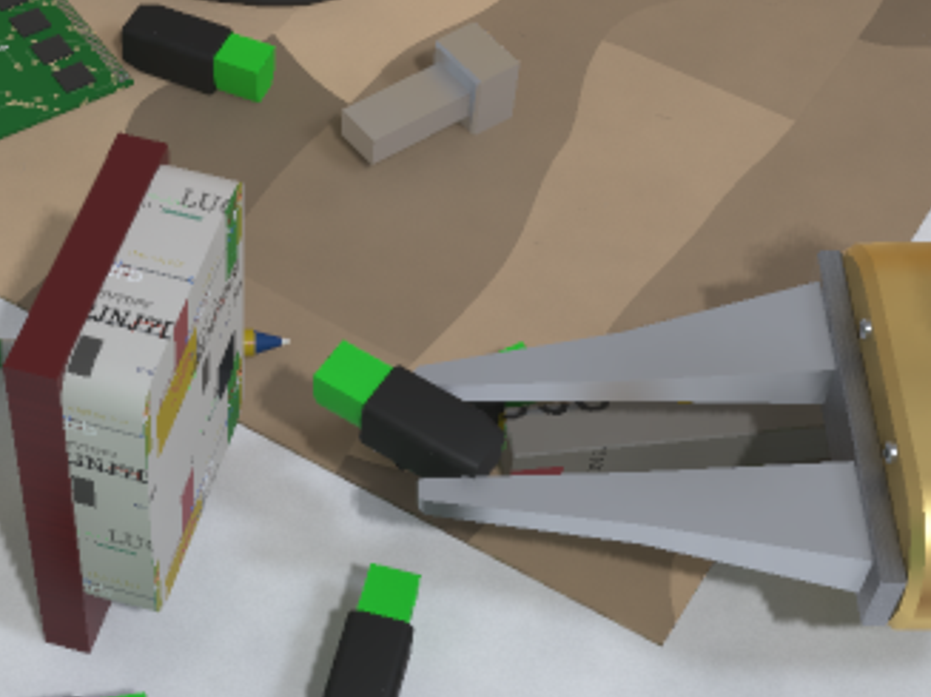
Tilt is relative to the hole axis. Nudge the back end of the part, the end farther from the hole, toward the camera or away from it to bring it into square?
Away from it
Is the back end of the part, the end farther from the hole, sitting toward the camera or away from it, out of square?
Toward the camera
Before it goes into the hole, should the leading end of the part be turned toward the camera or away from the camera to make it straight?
toward
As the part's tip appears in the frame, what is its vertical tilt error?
Tip tilted up
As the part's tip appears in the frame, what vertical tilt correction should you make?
Tip tilted down
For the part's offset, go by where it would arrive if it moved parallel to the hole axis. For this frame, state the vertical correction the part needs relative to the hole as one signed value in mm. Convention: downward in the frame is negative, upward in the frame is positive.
-4.5 mm
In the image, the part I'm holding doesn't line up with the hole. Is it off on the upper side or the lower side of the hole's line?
upper
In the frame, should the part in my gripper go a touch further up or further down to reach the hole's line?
down
